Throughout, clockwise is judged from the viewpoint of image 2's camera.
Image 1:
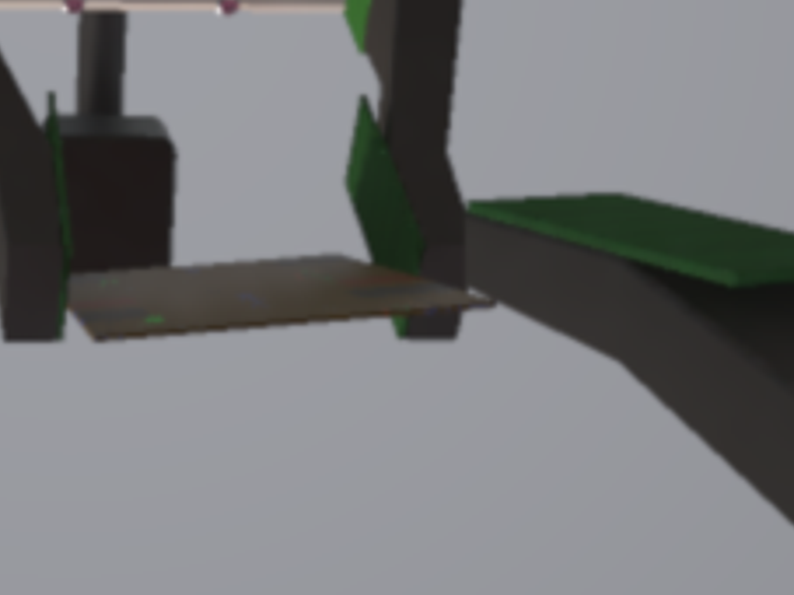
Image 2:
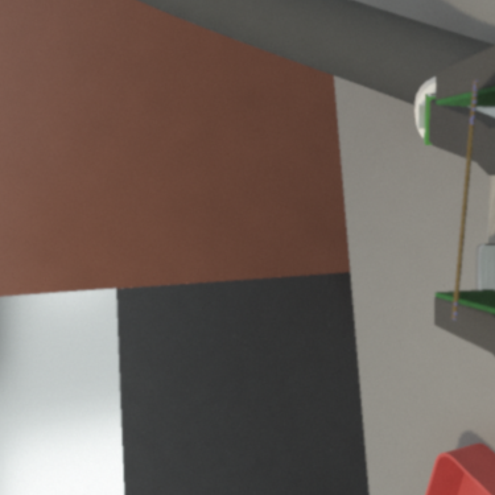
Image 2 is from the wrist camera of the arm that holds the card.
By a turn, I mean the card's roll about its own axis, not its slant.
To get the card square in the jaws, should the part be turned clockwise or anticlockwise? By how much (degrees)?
anticlockwise, 5°
